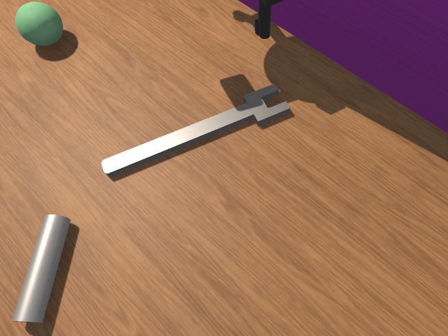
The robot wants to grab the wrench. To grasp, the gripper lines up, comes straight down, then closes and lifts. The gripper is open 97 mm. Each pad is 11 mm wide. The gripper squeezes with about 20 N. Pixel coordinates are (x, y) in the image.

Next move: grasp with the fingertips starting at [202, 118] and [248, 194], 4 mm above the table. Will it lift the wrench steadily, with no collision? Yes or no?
Yes
